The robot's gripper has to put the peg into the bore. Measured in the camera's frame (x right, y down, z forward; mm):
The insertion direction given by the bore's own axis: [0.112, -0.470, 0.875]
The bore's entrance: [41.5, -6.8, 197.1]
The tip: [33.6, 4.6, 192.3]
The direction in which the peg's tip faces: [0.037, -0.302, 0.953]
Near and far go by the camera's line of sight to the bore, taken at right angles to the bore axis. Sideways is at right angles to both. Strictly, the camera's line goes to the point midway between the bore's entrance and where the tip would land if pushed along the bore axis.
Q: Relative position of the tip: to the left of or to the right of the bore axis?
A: left

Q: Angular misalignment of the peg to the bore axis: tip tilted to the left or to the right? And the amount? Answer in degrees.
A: left, 6.2°

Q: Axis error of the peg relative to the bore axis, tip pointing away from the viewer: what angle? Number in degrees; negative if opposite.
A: +9.7

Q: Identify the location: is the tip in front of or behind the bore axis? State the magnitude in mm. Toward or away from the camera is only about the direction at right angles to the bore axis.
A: behind, 6.4 mm
